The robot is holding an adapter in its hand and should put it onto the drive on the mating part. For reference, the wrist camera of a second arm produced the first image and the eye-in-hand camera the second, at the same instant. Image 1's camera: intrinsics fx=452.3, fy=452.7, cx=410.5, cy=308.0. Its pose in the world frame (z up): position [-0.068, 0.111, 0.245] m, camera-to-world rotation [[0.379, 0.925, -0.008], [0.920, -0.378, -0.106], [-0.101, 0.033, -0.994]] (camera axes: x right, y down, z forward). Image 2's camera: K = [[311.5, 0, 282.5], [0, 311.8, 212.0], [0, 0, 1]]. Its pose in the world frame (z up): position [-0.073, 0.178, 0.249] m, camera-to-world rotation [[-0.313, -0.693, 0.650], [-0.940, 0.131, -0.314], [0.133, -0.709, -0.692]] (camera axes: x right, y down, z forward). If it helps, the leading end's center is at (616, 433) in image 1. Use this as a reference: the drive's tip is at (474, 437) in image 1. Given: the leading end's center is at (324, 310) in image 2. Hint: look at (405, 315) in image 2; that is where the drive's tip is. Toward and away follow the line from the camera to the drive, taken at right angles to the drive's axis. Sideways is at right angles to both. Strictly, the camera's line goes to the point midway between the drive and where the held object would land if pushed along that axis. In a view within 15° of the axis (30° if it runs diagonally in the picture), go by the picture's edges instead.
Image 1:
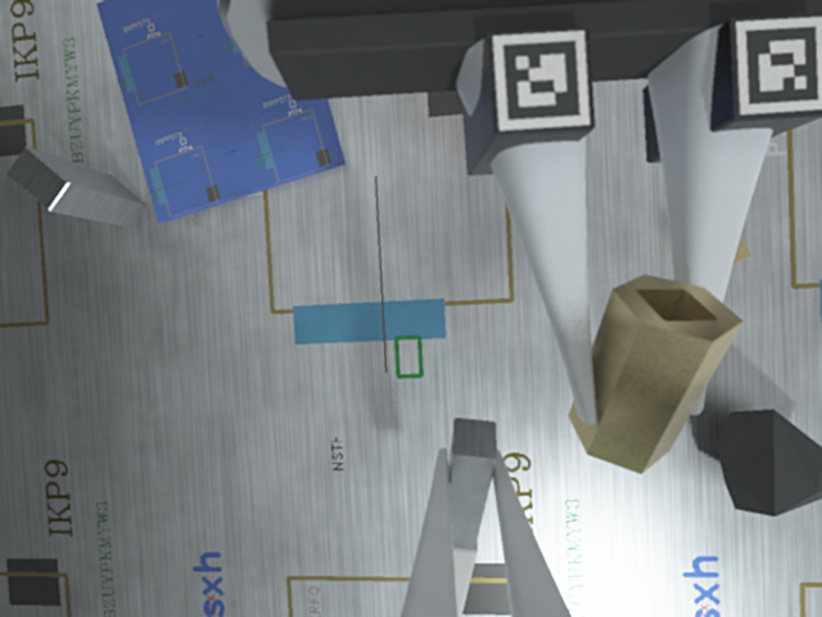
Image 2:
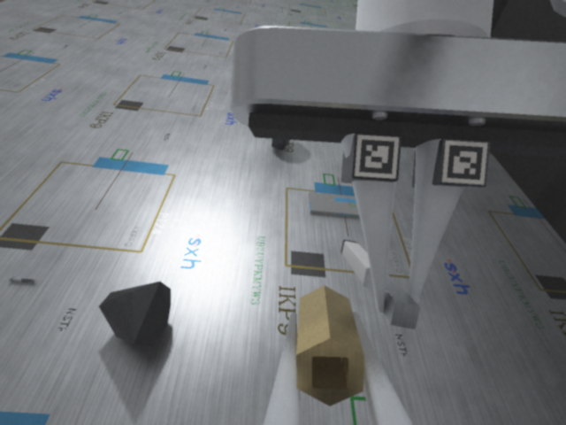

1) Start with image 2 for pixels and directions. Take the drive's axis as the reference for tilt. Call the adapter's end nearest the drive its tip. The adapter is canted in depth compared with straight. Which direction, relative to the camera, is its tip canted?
Toward the camera
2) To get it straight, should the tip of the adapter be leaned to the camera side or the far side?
Lean it 4° to the far side.
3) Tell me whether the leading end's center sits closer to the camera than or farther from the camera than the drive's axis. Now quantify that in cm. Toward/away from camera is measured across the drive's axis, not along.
Closer, 1.62 cm
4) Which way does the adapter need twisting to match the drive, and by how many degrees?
Clockwise, 12°
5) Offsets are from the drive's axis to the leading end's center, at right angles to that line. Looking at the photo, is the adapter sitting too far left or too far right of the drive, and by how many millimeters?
Too far left, 26.2 mm
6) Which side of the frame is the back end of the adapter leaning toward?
Left
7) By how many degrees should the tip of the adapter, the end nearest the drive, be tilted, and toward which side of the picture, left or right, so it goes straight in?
5° to the left
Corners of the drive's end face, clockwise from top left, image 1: (453, 417), (496, 421), (497, 459), (451, 454)
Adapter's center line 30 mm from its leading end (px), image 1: (666, 322)
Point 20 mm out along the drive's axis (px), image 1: (485, 376)
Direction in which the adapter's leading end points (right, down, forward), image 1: [-0.04, 0.82, 0.57]
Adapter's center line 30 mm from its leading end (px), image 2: (329, 363)
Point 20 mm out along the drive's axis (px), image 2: (427, 342)
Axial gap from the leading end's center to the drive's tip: 0.11 cm
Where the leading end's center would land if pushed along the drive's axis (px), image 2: (323, 309)
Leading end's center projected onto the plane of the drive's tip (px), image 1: (615, 436)
